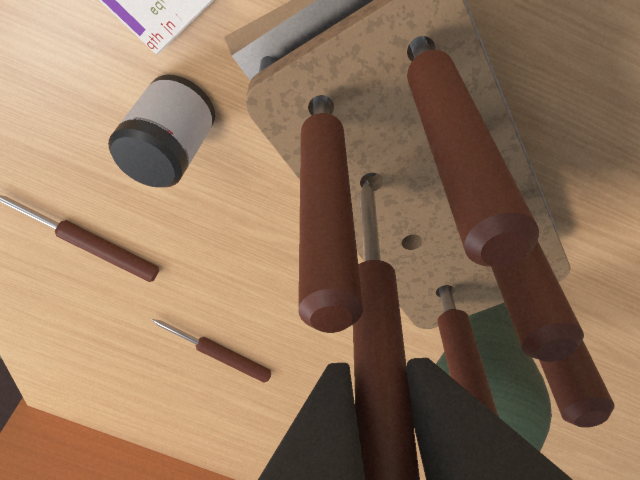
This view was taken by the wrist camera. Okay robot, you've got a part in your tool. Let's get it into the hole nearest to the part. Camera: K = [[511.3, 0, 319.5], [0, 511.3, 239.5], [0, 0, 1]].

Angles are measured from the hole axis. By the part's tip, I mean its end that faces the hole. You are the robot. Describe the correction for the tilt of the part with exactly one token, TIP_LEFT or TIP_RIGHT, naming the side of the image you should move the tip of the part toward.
TIP_LEFT
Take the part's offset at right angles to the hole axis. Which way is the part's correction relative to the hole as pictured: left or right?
Right
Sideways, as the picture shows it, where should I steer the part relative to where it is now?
Further right
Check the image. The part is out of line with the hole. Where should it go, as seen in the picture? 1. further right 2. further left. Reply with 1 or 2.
1
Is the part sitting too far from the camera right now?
No
